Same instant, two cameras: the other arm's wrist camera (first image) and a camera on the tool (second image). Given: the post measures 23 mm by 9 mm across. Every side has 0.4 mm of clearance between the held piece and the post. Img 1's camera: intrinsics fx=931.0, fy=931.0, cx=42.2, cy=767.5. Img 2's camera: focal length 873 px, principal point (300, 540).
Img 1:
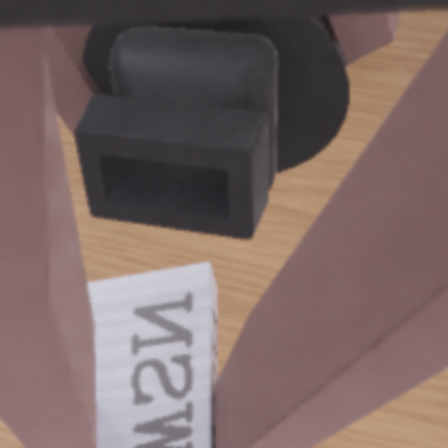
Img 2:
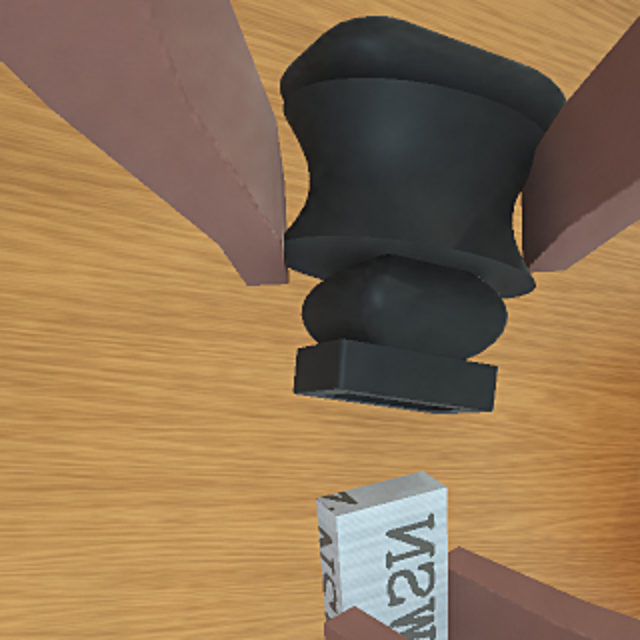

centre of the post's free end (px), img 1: (147, 286)
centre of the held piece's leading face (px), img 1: (164, 187)
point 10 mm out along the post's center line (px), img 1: (147, 229)
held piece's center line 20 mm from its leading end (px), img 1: (204, 100)
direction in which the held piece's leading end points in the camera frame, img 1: [-0.39, 0.90, -0.20]
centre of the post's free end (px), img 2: (381, 492)
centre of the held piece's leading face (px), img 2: (392, 402)
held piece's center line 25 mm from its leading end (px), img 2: (406, 261)
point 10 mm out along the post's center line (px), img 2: (379, 443)
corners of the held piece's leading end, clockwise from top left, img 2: (290, 393), (337, 388), (496, 411), (438, 414)
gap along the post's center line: 17.0 mm
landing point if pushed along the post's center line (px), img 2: (395, 489)
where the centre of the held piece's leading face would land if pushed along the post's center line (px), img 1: (164, 283)
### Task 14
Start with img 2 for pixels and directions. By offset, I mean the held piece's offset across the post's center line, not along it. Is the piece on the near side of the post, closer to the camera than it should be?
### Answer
No
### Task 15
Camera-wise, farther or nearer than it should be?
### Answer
Farther
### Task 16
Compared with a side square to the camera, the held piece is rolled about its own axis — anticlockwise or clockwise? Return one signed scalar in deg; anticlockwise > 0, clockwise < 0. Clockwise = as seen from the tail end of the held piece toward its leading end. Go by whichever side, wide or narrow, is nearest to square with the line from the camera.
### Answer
+31
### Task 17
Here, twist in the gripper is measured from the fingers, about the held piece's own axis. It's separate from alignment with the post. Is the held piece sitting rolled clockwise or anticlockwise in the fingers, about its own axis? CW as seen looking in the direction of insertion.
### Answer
anticlockwise
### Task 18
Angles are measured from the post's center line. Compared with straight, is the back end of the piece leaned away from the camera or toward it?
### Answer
Away from the camera
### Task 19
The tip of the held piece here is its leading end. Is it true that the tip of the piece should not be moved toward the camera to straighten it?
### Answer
Yes
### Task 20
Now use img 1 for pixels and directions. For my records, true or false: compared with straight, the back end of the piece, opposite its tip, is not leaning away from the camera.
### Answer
False
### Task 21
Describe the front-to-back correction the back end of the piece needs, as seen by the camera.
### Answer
Leaning toward the camera
